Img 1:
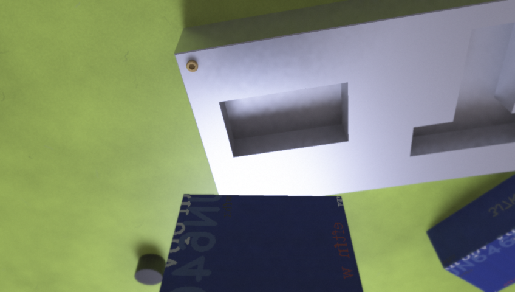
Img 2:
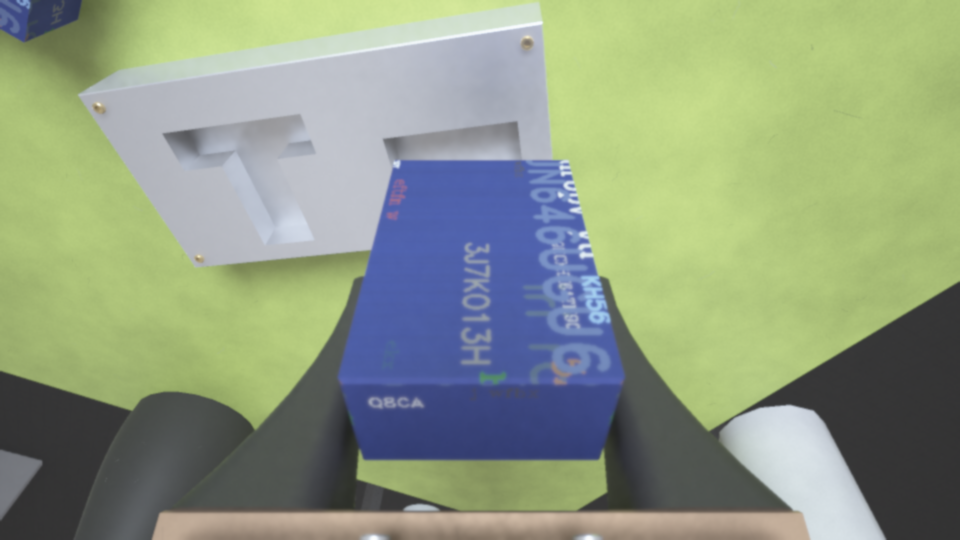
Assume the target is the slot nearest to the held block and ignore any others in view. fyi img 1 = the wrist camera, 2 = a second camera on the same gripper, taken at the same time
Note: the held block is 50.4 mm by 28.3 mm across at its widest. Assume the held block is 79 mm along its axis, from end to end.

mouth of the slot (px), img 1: [286, 122]
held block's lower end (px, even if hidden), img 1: [261, 222]
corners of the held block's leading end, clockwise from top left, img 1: [186, 194], [338, 196], [328, 248], [195, 246]
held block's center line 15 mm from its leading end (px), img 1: [261, 259]
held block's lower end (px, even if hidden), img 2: [481, 199]
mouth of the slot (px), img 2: [456, 164]
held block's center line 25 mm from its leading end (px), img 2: [481, 250]
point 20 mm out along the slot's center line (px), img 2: [451, 192]
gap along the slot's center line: 43.3 mm
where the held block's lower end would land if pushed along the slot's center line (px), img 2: [486, 136]
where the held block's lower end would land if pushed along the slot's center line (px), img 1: [258, 145]

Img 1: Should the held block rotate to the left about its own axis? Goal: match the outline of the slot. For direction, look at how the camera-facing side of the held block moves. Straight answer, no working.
yes

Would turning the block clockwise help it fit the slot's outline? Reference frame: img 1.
No.

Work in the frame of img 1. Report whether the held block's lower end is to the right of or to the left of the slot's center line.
left

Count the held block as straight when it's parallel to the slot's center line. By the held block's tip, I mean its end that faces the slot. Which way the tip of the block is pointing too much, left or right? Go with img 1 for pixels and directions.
It points too much to the right.

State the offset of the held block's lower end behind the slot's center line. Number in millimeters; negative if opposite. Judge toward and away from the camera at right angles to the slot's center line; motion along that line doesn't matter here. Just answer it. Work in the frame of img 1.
10.7

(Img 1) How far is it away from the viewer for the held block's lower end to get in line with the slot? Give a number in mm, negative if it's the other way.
-10.7

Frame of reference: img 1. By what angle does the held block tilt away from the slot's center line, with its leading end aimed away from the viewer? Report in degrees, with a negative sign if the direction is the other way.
1

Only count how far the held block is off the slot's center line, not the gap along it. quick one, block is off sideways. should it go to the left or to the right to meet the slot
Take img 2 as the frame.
to the left

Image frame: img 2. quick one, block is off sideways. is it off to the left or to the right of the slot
to the right
